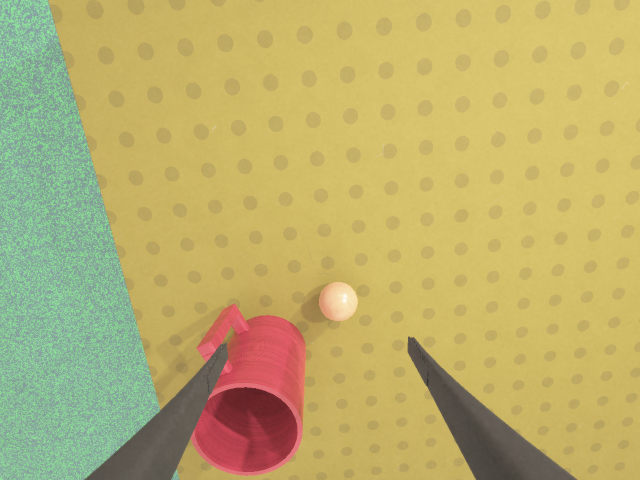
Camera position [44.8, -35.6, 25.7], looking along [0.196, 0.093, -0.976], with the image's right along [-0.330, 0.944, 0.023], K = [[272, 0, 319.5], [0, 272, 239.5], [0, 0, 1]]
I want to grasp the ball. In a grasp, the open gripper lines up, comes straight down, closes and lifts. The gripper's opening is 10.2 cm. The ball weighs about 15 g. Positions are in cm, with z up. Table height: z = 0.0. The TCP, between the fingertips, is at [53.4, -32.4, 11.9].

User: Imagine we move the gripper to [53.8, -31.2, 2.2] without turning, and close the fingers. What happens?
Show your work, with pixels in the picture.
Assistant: Open fingertips: [271, 292] and [381, 288]
Their height above the table: 2.2 cm
Way in: clear.
The fingers overlap it by 1.2 cm from their tips.
They meet a corner or a slope.
That's too steep for friction to hold.
Answer: It slips out as the fingers close.

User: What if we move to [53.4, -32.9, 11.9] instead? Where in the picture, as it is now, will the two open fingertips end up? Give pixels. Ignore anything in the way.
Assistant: [218, 347] and [399, 341]

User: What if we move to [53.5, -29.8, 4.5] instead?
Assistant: [284, 305] and [405, 301]

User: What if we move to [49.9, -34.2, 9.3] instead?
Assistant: [227, 268] and [389, 264]

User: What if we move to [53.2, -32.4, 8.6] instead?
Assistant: [243, 317] and [392, 312]
